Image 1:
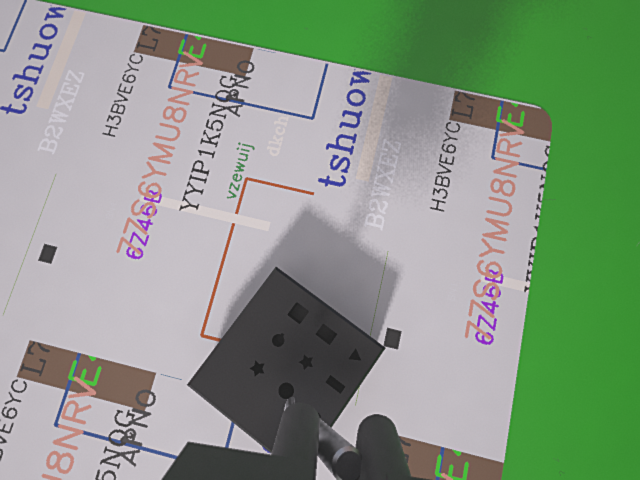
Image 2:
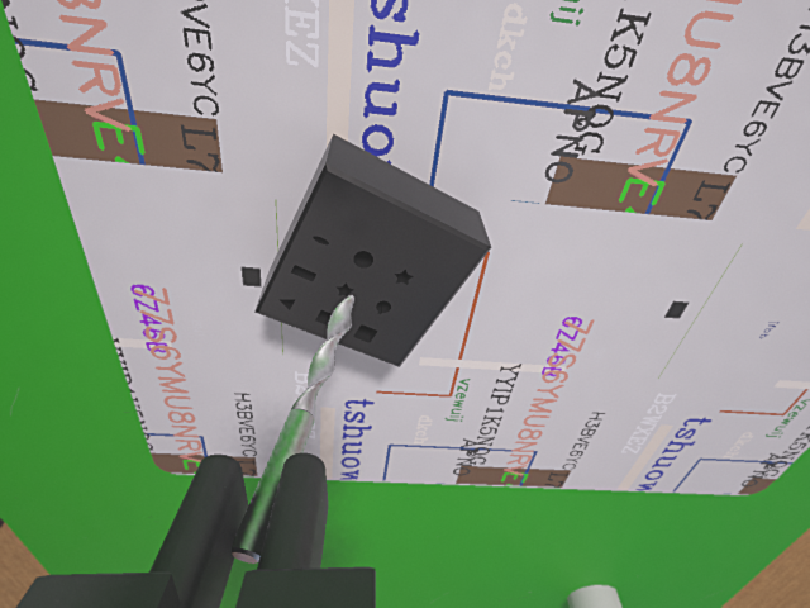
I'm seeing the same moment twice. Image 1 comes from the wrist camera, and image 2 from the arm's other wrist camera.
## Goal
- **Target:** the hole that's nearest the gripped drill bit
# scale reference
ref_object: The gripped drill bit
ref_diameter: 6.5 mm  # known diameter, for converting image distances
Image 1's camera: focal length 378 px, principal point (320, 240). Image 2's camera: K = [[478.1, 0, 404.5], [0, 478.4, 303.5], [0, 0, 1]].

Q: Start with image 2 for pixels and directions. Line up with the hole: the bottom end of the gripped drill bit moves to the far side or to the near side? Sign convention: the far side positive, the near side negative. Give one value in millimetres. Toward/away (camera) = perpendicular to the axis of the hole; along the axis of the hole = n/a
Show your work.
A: Image 2: leading end at (348, 302), hole at (363, 259)
Image 1: leading end at (289, 405), hole at (286, 390)
Let g be the gap along the axis, d the offset away from image 2's camera, and s the offset to the right in image 2
s ≈ -3.5 mm
In image 2 it looks 13.0 mm out along the axis: 0.53 g + 0.85 d + 0.02 s = 13.0
In image 1 it looks 4.1 mm out along the axis: 0.22 g - 0.96 d + 0.17 s = 4.1
Solving: g = 23.8 mm, d = 0.6 mm
Answer: -0.6
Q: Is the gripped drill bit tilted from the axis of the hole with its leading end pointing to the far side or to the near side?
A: Near side
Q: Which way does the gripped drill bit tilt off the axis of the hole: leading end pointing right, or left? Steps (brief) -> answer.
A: Leading end at (348, 302)
50 mm back along its center line: (287, 451)
If it were straight, that would be at (335, 440)
The difference has a component of 48.2 px left
At about 4.55 px/mm, that's 48.2 / 4.55 = 10.6 mm
Its tail end leans asin(10.6 / 50) = 12° that way, so its leading end points right
Answer: Right
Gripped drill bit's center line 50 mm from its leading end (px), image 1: (321, 437)
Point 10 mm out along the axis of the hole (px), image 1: (283, 396)
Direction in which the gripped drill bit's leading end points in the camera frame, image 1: [-0.23, 0.25, 0.94]
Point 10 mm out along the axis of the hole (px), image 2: (362, 276)
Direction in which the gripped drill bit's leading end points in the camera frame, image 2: [0.20, -0.68, 0.70]
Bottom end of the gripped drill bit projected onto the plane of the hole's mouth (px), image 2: (353, 260)
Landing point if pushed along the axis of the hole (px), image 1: (294, 391)
